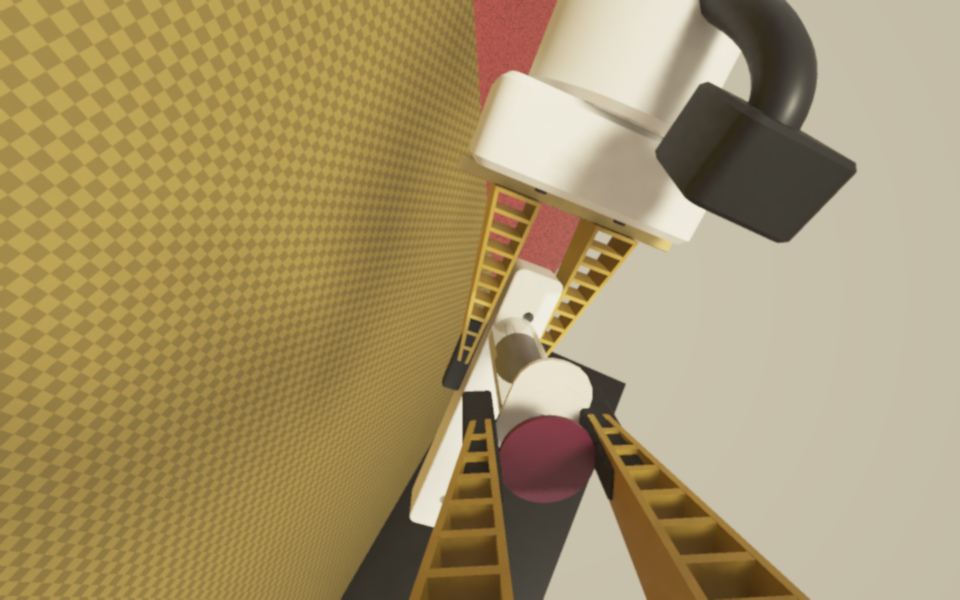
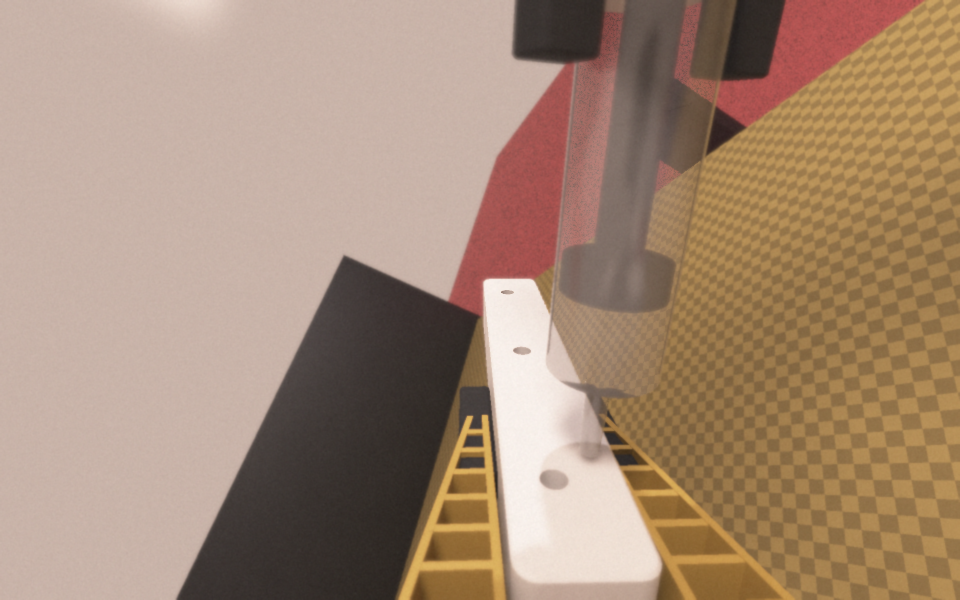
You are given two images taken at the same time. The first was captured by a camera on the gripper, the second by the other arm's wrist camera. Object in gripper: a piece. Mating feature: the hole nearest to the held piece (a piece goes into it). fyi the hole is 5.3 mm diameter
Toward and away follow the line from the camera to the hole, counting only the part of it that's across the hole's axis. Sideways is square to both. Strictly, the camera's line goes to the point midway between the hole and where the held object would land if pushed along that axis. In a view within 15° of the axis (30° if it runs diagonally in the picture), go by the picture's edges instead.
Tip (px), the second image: (588, 450)
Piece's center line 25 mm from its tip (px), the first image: (515, 347)
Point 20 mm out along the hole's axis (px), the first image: (536, 336)
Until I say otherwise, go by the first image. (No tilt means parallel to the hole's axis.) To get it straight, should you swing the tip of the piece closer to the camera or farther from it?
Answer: closer
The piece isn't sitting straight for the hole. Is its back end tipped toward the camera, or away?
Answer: Toward
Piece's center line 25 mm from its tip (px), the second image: (606, 331)
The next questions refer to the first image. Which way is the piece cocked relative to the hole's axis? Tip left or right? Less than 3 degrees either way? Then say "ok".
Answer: ok
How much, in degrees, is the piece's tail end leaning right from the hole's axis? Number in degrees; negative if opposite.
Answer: -0.5
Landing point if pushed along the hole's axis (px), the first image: (508, 322)
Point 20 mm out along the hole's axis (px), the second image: (560, 381)
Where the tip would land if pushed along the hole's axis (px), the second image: (588, 459)
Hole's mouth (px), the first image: (528, 317)
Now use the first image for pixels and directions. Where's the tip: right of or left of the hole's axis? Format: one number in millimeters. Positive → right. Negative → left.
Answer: -9.0
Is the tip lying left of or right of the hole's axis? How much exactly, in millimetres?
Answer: 9.0 mm left
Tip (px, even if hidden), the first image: (508, 324)
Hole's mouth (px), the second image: (553, 479)
